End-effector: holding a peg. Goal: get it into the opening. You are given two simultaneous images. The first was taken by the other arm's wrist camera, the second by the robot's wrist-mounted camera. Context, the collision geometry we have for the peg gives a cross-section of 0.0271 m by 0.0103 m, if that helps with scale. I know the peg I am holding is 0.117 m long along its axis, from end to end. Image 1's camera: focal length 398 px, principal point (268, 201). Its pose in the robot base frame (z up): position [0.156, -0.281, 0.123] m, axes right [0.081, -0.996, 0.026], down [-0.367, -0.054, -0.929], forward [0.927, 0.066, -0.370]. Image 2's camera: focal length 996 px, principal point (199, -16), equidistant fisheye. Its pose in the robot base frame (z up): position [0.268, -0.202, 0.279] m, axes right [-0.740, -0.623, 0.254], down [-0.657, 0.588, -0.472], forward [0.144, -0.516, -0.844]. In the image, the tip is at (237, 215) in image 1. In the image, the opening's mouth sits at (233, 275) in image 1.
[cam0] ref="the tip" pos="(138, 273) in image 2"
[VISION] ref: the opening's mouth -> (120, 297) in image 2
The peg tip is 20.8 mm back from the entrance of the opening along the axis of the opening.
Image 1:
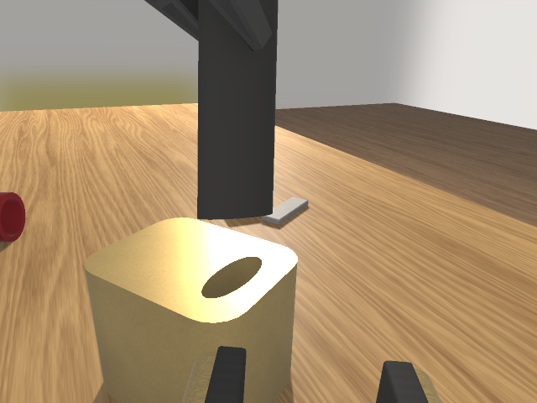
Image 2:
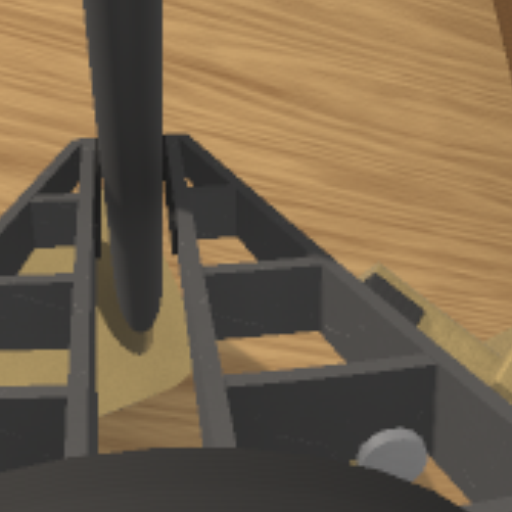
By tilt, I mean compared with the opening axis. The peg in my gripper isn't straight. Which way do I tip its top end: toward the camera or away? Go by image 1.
Toward the camera.
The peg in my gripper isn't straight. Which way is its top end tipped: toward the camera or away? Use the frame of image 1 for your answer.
Away from the camera.
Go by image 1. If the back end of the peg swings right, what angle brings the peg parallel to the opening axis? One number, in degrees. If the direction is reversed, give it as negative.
-1
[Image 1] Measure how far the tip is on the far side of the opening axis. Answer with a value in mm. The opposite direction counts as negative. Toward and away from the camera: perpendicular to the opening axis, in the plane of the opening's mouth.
+0.7
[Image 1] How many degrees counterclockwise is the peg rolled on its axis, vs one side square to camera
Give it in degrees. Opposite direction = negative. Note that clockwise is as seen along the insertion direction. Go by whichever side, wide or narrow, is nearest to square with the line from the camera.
+35
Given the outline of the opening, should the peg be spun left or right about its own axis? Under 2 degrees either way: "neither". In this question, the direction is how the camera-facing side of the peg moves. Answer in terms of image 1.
right
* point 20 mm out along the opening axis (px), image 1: (233, 219)
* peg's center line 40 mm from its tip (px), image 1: (239, 81)
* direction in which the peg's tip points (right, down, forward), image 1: [-0.02, 0.99, 0.10]
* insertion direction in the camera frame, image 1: [-0.03, 0.93, 0.37]
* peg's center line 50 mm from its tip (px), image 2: (131, 164)
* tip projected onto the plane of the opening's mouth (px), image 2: (120, 291)
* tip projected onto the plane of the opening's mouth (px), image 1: (237, 274)
